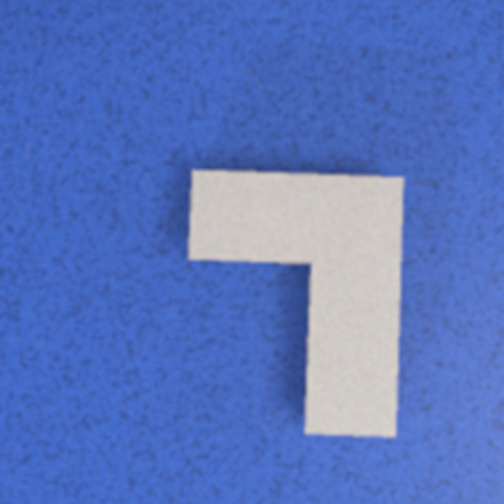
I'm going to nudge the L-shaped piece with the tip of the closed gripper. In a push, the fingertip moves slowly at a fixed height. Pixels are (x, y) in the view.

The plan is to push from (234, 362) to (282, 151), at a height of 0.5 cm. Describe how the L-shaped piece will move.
It slides, and turns clockwise by about 50° (seen from above).
